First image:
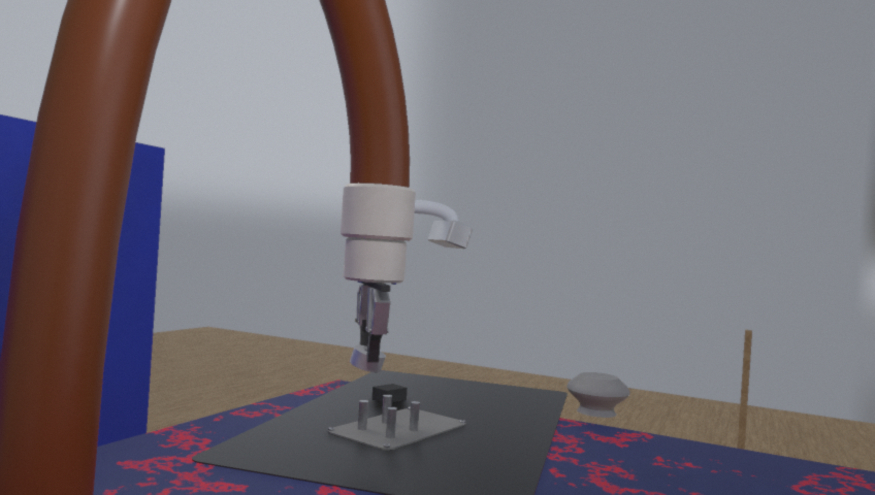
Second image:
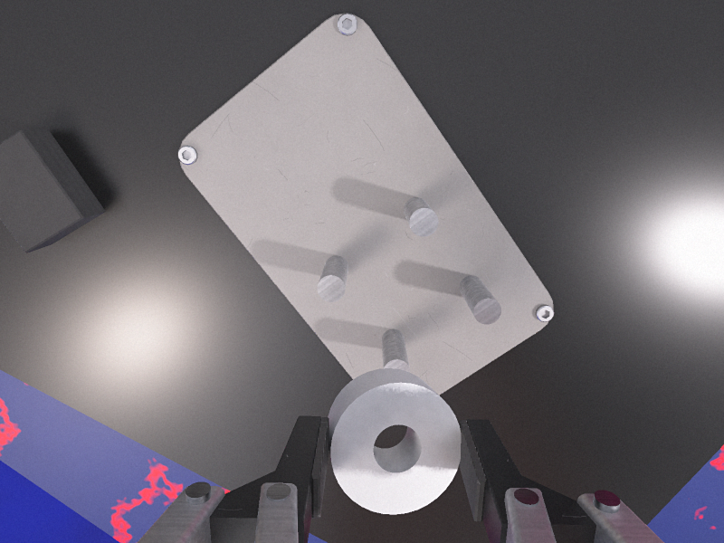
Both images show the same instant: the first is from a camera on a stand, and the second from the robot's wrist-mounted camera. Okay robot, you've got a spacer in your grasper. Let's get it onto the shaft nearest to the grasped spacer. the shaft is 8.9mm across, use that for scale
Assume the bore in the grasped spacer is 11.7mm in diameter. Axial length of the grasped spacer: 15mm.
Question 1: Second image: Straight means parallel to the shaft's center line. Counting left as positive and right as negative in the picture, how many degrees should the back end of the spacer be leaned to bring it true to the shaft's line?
10°
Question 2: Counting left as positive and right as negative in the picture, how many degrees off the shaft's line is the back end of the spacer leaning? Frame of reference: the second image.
-10°
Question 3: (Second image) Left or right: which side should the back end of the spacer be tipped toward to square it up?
Left
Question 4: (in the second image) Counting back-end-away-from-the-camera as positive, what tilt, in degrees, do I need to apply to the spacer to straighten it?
12 degrees
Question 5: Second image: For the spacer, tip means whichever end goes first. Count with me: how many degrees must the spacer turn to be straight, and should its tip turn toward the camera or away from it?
12 degrees, toward the camera.
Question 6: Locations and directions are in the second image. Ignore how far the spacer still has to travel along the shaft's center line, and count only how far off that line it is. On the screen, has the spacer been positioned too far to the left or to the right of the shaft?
It has been positioned too far to the left.
